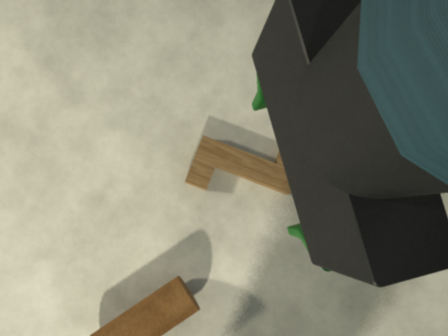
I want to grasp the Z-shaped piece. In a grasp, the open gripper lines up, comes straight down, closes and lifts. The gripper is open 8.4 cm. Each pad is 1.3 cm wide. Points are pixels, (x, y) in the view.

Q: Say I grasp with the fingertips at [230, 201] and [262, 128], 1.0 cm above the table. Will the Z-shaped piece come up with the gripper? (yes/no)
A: yes
